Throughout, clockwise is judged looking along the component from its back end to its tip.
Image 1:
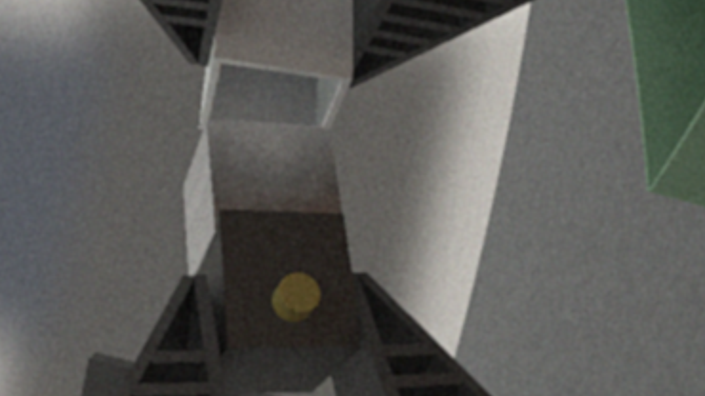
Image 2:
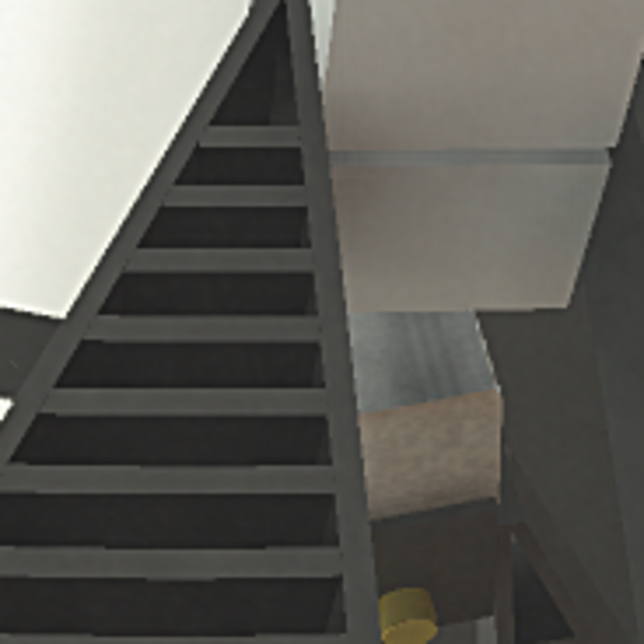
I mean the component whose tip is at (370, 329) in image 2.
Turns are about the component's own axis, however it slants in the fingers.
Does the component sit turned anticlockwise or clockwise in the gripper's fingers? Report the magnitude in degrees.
5° clockwise
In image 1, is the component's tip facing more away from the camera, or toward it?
Away
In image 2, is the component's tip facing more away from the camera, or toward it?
Toward
